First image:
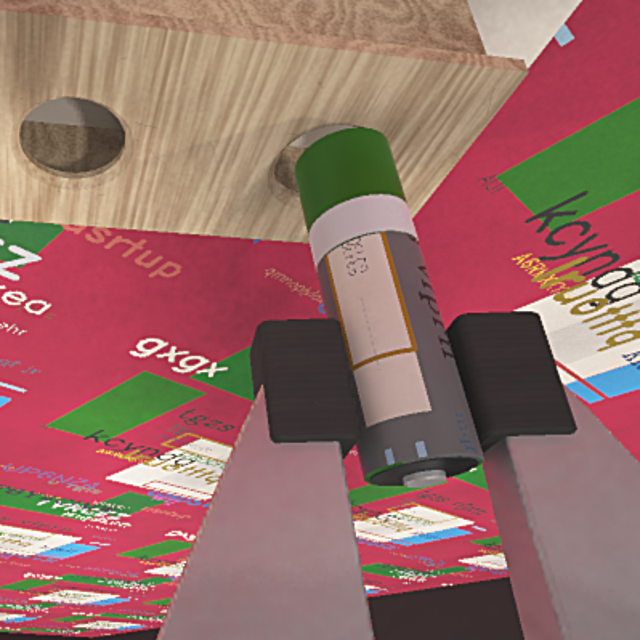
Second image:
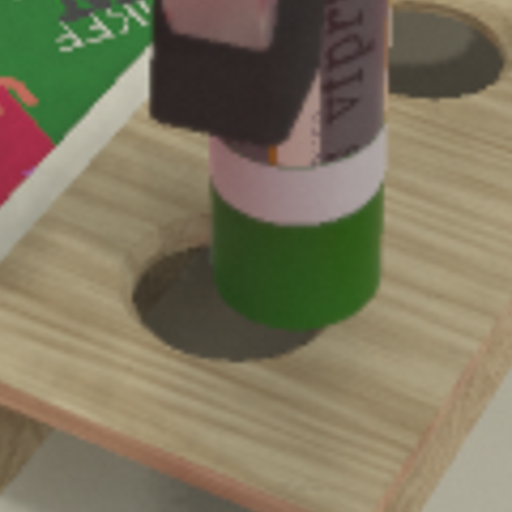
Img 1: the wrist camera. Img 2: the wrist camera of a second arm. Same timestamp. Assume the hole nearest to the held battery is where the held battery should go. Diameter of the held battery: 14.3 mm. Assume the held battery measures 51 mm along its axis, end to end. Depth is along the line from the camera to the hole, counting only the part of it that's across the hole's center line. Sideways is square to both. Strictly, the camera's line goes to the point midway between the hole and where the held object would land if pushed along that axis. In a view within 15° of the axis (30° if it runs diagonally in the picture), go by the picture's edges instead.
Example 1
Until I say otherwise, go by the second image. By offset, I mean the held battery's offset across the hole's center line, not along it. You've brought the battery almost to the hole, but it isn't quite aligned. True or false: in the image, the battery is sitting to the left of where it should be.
False
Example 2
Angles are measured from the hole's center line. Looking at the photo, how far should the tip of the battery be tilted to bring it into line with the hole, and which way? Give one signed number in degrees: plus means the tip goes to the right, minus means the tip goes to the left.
-4.3°
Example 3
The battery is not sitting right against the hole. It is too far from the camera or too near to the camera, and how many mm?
Too near to the camera, by 1.5 mm.
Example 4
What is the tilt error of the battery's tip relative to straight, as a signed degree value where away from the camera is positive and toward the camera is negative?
+2.9°
